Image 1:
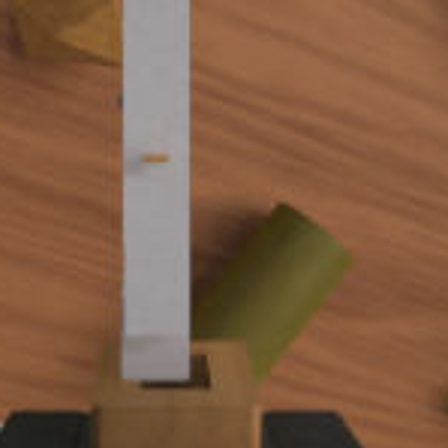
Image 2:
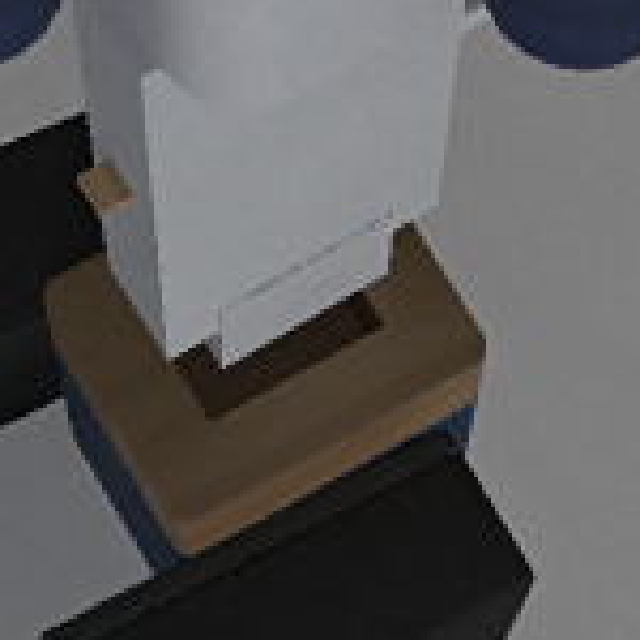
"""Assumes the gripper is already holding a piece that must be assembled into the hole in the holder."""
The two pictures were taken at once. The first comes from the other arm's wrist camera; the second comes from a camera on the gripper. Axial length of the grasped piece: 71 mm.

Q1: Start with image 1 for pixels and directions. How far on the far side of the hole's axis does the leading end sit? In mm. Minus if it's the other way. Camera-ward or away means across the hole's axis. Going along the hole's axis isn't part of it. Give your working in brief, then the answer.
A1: Image 1: leading end at (154, 363), hole at (174, 370)
Image 2: leading end at (273, 275), hole at (265, 320)
Let g be the gap along the axis, d the offset away from image 1's camera, and s the offset to the right in image 1
s ≈ -2.1 mm
In image 1 it looks 0.7 mm out along the axis: 0.95 g + 0.33 d = 0.7
In image 2 it looks 0.5 mm across the axis (right is positive): 0.87 d + 0.49 s = 0.5
Solving: g = 0.1 mm, d = 1.8 mm
Answer: 1.8

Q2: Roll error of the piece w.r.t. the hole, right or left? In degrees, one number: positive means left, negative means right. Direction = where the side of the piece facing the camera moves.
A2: -1

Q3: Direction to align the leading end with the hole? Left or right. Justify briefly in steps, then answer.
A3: Leading end at (154, 363), hole at (174, 370)
Gap along the axis ≈ 0.1 mm
Pushed straight in, it lands at (154, 364)
Its miss has a component of 19.4 px left
Scale that way ≈ 9.18 px/mm
Offset = 19.4 / 9.18 = 2.1 mm
Answer: Right

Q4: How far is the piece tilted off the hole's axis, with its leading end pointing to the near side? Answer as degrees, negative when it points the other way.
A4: 0

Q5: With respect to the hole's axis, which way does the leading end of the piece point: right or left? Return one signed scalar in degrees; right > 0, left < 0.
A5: 0
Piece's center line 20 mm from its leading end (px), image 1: (154, 182)
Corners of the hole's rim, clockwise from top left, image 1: (140, 353), (206, 353), (211, 389), (138, 389)
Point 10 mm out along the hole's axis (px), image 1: (174, 279)
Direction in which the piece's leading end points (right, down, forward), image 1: [0.00, 1.00, 0.08]
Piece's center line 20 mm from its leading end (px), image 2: (273, 127)
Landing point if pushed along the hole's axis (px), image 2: (273, 276)

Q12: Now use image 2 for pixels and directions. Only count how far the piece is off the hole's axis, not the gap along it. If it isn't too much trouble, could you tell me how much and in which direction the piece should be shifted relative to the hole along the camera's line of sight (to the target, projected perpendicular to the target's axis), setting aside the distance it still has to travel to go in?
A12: 2.7 mm toward the camera

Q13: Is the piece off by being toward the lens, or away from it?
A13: Away from the lens, 2.7 mm.
